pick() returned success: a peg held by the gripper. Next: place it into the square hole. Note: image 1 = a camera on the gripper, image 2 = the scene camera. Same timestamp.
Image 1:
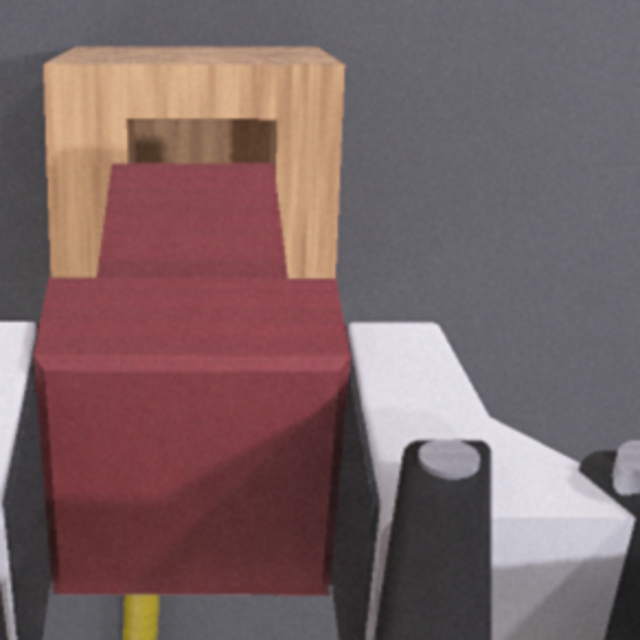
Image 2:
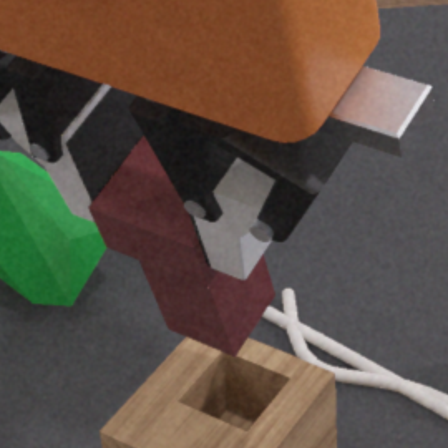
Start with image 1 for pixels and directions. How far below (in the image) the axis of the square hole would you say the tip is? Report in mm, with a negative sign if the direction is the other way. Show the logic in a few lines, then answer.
Tip at x=192, y=238, square hole at x=201, y=195
Gap along the axis ≈ 28.0 mm
Pushed straight in, it lands at x=194, y=202
Its miss has a component of 6.9 px toward the bottom of the picture
Scale that way ≈ 6.95 px/mm
Offset = 6.9 / 6.95 = 1.0 mm
So: 1.0

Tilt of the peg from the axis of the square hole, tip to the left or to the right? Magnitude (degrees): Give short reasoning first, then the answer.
Tip at x=192, y=238
50 mm back along its center line: x=191, y=469
If it were straight, that would be at x=185, y=342
The difference has a component of 5.8 px to the right
At about 10.84 px/mm, that's 5.8 / 10.84 = 0.5 mm
Its rear end leans asin(0.5 / 50) = 1° that way, so its tip points to the left
So: left, 1°

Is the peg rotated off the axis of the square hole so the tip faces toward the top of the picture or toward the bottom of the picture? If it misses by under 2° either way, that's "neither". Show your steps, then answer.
Tip at x=192, y=238
50 mm back along its center line: x=191, y=469
If it were straight, that would be at x=185, y=342
The difference has a component of 133.3 px toward the bottom of the picture
At about 10.34 px/mm, that's 133.3 / 10.34 = 12.9 mm
Its rear end leans asin(12.9 / 50) = 15° that way, so its tip points toward the top of the picture
So: up
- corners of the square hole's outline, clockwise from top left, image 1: x=126, y=118, x=277, y=118, x=273, y=269, x=128, y=268
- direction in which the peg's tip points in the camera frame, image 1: [0.01, -0.59, 0.81]
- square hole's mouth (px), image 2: x=234, y=389
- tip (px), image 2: x=222, y=312
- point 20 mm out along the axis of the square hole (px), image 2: x=229, y=334
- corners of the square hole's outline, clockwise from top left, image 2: x=222, y=350, x=291, y=378, x=247, y=431, x=177, y=401
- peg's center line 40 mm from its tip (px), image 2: x=186, y=214
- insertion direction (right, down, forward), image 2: [0.04, 0.77, 0.64]
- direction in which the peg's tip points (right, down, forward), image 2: [0.16, 0.60, 0.79]
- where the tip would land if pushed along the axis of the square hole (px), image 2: x=229, y=390

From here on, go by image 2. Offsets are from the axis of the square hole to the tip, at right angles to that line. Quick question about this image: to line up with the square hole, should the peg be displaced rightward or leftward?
It should be displaced rightward.

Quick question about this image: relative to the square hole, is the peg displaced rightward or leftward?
It's displaced leftward.
